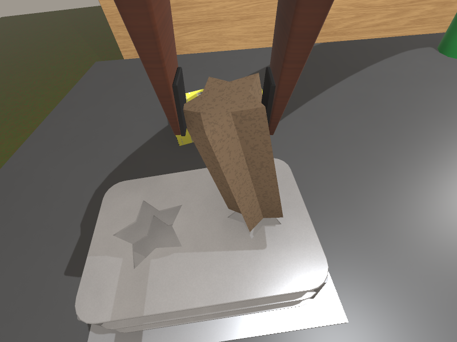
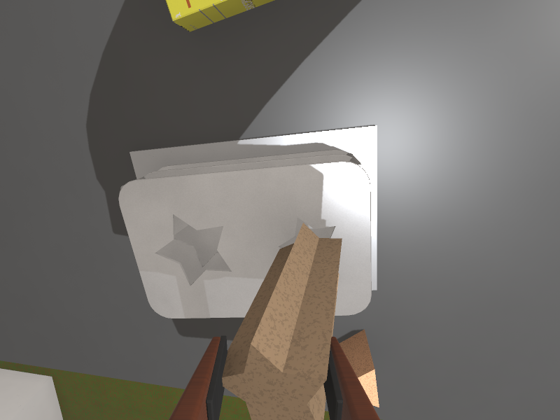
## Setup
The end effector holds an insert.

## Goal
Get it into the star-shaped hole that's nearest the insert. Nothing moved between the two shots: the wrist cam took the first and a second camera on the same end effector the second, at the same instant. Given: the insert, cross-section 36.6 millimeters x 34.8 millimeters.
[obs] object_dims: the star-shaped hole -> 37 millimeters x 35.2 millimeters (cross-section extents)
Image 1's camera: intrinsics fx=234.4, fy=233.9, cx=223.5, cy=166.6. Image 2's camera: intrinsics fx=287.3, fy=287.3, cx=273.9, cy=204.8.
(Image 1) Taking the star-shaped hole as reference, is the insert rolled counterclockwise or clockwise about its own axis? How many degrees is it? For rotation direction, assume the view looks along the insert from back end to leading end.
Clockwise, 6°

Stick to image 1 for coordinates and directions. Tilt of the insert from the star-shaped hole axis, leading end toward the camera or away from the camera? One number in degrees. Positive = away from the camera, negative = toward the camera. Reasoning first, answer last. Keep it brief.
Leading end at [256, 204]
50 mm back along its center line: [240, 156]
If it were straight, that would be at [256, 152]
The difference has a component of 2.8 px toward the camera
At about 1.44 px/mm, that's 2.8 / 1.44 = 1.9 mm
Its back end leans asin(1.9 / 50) = 2° that way, so its leading end points away from the camera
So: 2

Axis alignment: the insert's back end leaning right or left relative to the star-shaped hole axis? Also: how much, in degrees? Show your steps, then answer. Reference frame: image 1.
Leading end at [256, 204]
50 mm back along its center line: [240, 156]
If it were straight, that would be at [256, 152]
The difference has a component of 15.3 px left
At about 2.0 px/mm, that's 15.3 / 2.0 = 7.6 mm
Its back end leans asin(7.6 / 50) = 9° that way, so its leading end points right
So: Left, 9°
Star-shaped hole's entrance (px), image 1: [254, 212]
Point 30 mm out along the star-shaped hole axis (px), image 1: [254, 188]
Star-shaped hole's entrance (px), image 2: [310, 245]
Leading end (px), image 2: [312, 253]
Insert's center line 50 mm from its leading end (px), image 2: [295, 313]
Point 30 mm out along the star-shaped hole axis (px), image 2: [310, 272]
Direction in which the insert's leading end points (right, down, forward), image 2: [0.26, -0.34, 0.90]
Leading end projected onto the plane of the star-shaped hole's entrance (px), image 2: [312, 244]
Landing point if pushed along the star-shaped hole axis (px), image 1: [256, 212]

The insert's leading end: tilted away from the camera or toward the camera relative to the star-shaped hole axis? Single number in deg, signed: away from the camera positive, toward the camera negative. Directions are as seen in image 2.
-1

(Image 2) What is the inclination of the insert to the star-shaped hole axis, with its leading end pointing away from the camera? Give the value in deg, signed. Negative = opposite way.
-1

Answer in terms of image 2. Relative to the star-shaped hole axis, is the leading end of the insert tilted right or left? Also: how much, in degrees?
Right, 9°

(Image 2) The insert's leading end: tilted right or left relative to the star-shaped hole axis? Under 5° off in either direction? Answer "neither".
Right
